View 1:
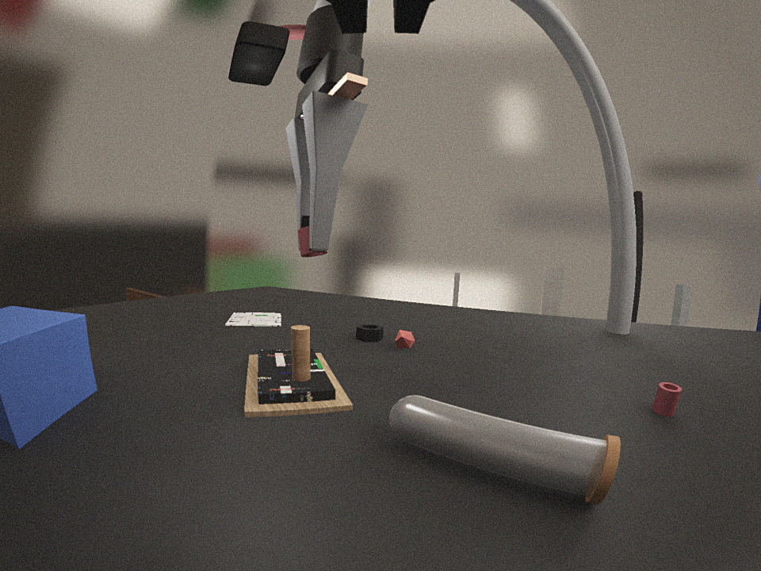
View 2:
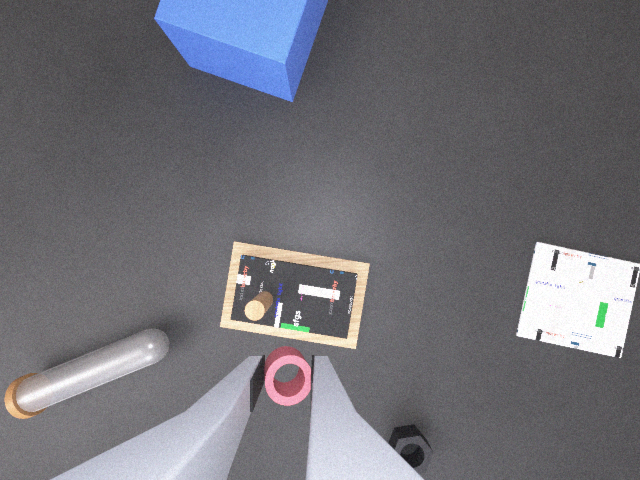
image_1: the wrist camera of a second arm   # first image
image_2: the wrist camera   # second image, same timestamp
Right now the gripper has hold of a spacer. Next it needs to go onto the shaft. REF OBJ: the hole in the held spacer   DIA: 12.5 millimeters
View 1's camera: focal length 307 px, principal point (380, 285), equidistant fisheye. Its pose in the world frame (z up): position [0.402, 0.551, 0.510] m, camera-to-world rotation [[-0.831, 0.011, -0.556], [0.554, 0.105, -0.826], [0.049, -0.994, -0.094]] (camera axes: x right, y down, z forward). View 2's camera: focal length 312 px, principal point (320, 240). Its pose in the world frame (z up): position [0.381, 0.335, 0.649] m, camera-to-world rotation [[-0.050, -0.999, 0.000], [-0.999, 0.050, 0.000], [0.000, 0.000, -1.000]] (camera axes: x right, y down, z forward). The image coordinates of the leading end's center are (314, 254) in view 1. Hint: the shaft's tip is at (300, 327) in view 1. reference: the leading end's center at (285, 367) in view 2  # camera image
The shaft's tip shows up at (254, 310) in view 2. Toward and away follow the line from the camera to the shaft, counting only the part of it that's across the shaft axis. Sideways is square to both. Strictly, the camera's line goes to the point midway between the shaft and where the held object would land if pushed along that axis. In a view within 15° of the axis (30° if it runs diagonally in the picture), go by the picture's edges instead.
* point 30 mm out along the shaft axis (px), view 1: (301, 278)
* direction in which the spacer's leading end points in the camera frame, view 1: [0.16, 0.99, -0.01]
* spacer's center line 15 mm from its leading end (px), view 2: (288, 377)
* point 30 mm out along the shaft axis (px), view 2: (241, 324)
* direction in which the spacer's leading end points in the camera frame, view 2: [-0.20, 0.13, 0.97]
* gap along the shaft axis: 44.6 mm
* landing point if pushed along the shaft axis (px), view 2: (293, 336)
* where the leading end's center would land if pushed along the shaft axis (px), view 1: (312, 318)
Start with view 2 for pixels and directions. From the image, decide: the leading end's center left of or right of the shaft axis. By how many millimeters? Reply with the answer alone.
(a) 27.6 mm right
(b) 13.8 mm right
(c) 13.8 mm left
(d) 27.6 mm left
a
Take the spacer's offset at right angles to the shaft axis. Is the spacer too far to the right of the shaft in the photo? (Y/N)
Y
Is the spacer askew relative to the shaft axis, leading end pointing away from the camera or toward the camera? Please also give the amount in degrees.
away, 12 deg
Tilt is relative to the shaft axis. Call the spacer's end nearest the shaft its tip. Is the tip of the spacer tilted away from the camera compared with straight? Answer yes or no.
yes
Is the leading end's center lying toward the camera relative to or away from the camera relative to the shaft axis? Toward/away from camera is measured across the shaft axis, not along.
away
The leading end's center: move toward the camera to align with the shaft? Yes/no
yes
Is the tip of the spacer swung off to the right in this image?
No.
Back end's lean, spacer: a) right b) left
a
